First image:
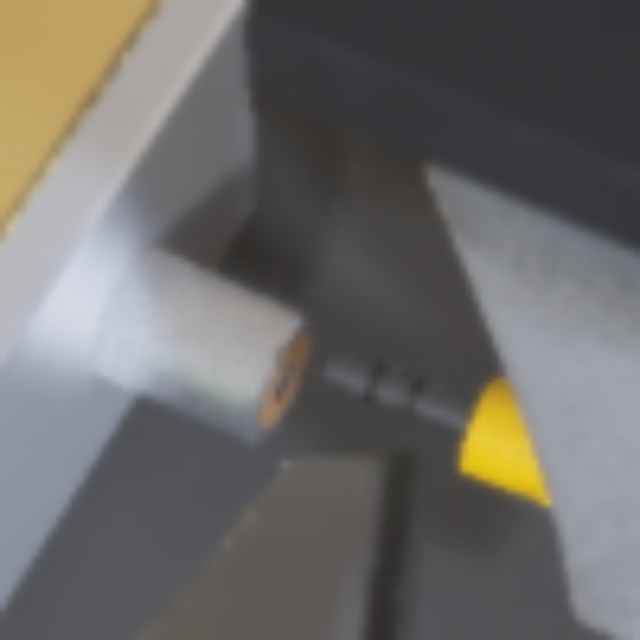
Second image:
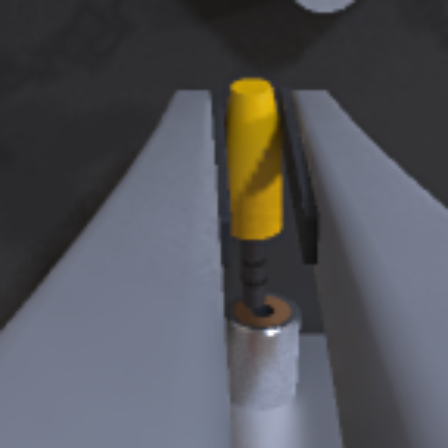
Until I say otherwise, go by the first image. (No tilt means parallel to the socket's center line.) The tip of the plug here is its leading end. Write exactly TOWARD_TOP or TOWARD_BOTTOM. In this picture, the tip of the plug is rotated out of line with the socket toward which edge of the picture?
TOWARD_BOTTOM
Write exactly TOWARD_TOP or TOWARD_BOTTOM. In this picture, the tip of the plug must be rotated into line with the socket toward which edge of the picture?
TOWARD_TOP
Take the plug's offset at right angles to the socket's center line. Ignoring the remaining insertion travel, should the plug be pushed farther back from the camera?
Yes.
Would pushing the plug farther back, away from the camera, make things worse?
No
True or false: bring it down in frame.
True
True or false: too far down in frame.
False
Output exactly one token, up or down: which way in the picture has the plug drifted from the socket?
up
